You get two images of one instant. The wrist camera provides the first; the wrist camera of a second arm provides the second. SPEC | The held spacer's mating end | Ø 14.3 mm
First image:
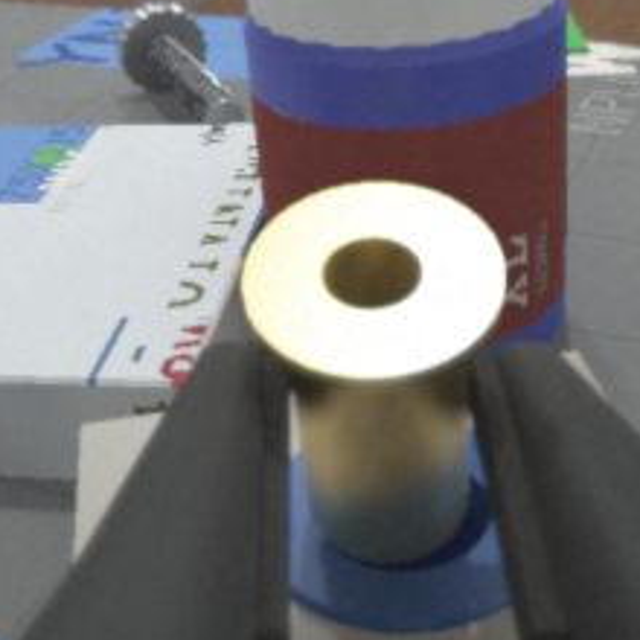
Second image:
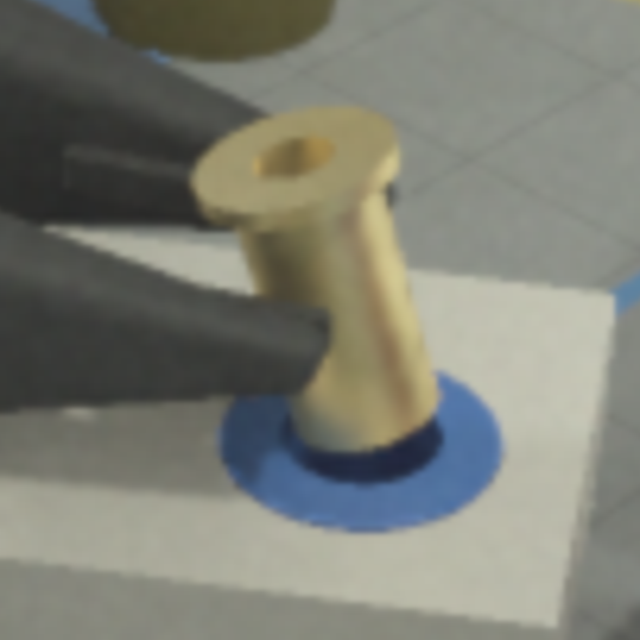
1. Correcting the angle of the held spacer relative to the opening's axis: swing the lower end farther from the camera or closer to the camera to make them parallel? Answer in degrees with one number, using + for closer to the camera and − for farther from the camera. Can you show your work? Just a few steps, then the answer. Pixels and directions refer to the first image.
Lower end at [387, 490]
20 mm back along its center line: [377, 346]
If it were straight, that would be at [373, 299]
The difference has a component of 38.1 px closer to the camera
At about 6.69 px/mm, that's 38.1 / 6.69 = 5.7 mm
Its rear end leans asin(5.7 / 20) = 17° that way, so its lower end points farther from the camera
Answer: +17
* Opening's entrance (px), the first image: [404, 509]
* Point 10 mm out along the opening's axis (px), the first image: [398, 418]
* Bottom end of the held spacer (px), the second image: [367, 408]
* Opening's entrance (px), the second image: [361, 434]
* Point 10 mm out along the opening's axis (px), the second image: [365, 351]
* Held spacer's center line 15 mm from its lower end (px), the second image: [329, 278]
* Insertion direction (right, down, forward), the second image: [-0.07, 0.84, 0.54]
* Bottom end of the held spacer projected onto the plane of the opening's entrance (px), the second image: [366, 426]
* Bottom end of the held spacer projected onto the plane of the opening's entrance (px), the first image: [388, 509]
